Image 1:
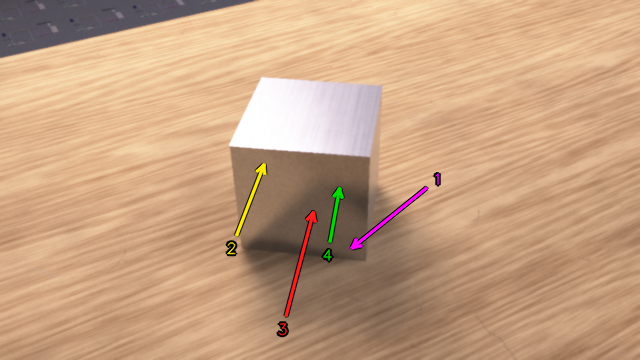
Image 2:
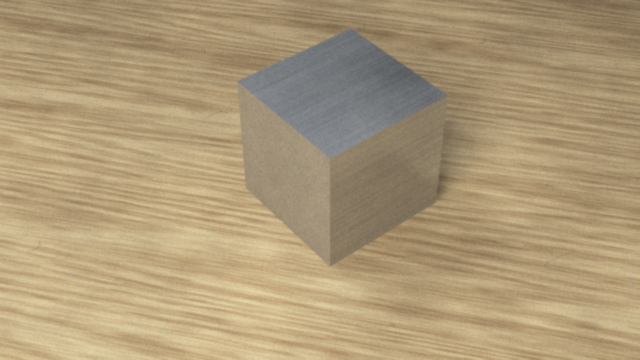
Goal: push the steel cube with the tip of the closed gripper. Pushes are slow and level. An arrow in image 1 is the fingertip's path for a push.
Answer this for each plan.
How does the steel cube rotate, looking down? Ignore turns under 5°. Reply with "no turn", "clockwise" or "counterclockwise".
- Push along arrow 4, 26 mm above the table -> counterclockwise
